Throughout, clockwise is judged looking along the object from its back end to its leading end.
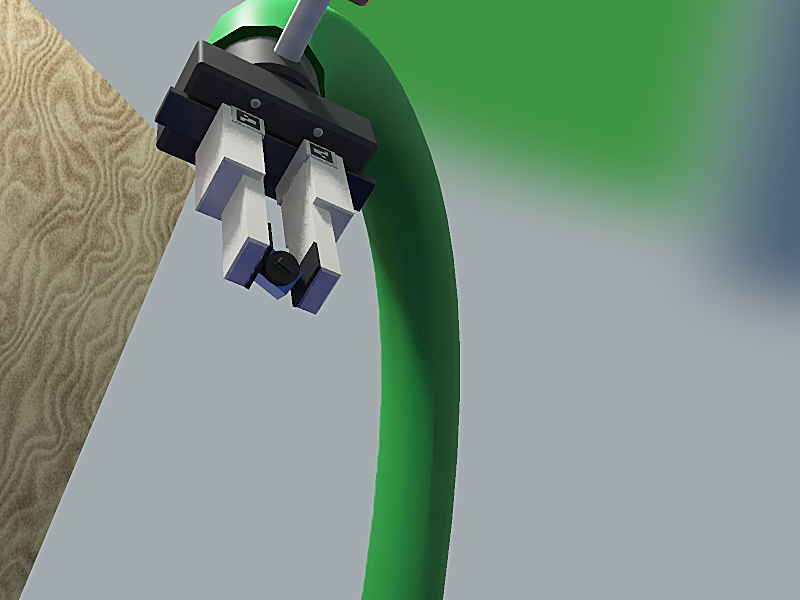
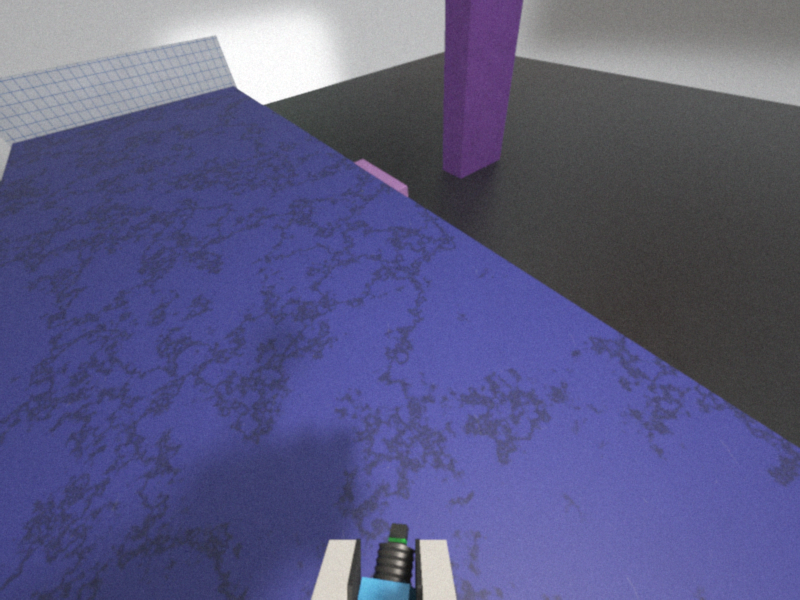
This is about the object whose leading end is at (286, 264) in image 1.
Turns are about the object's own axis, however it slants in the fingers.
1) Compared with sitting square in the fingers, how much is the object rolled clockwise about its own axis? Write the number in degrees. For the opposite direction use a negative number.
-19.4

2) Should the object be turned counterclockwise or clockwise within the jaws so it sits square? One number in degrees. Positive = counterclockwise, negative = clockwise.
-19.4
